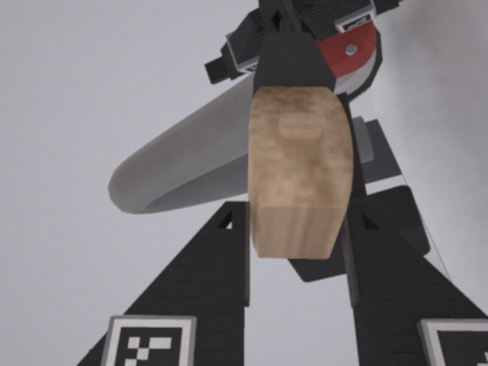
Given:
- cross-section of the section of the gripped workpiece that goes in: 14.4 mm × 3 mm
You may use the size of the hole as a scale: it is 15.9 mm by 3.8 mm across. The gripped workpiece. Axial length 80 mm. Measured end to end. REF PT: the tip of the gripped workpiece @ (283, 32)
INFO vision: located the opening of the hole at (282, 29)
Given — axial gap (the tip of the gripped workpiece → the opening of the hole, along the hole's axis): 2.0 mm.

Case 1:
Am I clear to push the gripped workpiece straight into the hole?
Not yet. Swing the gripped workpiece's rear end 2° to the right, pivoting on its tip. Twist it 28° anticlockwise, as seen from its rear end. Then slide it straight in.
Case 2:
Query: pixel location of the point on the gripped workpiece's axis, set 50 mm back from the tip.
(291, 139)
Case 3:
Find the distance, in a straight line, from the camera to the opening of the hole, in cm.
16.1 cm
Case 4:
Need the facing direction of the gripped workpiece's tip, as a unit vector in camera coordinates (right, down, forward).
[0.01, -0.81, 0.59]
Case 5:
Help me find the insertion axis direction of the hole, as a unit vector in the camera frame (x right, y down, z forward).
[-0.02, -0.80, 0.61]
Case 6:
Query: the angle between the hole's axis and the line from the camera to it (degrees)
34°
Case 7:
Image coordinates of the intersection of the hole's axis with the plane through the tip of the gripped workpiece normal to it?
(283, 33)
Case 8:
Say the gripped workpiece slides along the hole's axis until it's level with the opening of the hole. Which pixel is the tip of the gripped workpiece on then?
(283, 29)
